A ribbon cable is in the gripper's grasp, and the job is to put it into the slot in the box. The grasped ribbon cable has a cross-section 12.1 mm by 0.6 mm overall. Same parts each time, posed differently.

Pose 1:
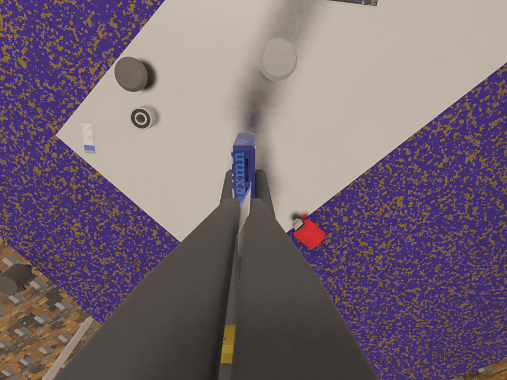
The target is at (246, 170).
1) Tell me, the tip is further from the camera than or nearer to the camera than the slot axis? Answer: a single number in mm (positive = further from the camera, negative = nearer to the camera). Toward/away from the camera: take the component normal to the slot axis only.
6.8

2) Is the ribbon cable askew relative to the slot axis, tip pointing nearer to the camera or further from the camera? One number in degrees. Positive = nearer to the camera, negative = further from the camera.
0.0
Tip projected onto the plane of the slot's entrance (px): (246, 182)
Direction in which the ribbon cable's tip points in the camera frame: [0.01, -0.36, 0.93]

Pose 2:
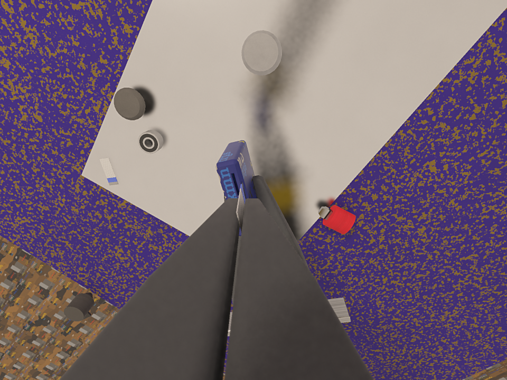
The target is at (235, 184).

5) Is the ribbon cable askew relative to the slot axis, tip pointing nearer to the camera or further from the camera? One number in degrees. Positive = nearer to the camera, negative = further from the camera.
-3.6
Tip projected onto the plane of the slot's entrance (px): (245, 185)
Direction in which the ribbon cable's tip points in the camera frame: [0.01, -0.36, 0.93]

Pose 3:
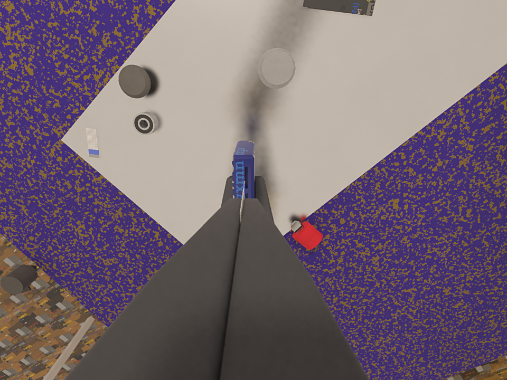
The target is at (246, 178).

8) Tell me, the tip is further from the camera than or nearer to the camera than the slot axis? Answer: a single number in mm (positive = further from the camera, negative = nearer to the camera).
0.0

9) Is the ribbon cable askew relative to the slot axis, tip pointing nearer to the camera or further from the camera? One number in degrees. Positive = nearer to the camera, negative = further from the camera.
0.0
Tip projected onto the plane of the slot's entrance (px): (246, 178)
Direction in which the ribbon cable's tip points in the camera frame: [0.01, -0.36, 0.93]

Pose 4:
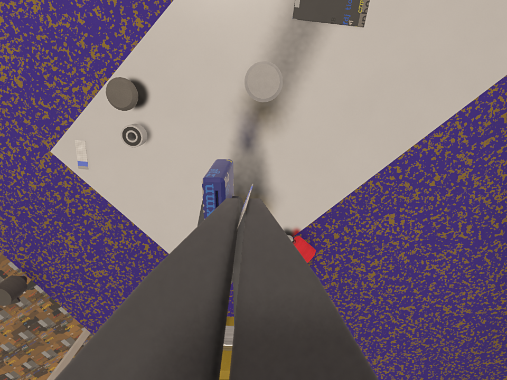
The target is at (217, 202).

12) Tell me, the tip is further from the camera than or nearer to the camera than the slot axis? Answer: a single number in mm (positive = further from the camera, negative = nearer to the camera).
-13.0

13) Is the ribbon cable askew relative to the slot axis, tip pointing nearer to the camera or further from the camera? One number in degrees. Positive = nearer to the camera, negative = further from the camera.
-2.9
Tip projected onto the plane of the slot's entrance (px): (249, 188)
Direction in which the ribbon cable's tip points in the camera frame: [0.08, -0.28, 0.96]
